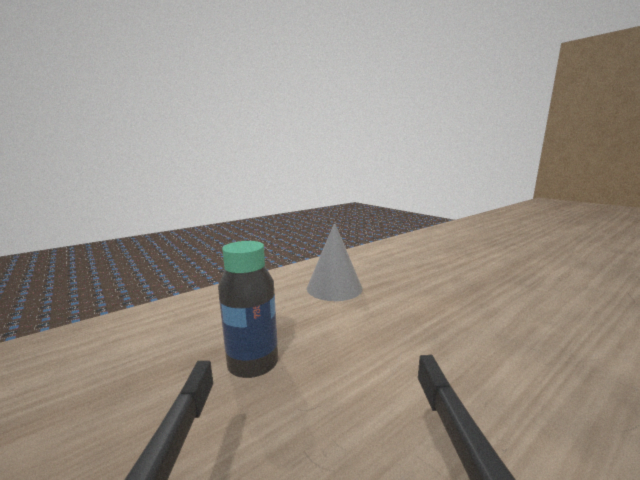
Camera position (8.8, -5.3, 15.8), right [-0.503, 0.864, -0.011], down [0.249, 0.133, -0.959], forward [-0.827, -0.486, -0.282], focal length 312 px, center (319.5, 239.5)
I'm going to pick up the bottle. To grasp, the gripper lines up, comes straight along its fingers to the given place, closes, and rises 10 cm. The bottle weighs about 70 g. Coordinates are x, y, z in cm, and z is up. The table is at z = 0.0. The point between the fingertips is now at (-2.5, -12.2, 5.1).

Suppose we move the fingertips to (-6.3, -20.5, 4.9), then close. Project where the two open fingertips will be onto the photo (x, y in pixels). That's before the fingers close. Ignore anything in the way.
(174, 305) and (316, 302)

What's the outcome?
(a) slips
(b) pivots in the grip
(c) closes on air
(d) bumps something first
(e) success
e

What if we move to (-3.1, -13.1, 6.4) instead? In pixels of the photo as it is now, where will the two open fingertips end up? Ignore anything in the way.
(207, 337) and (405, 333)

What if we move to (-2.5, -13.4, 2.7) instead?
(202, 401) and (392, 396)

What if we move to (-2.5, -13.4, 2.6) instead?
(202, 403) and (392, 398)

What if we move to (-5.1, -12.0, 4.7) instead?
(251, 352) and (432, 348)
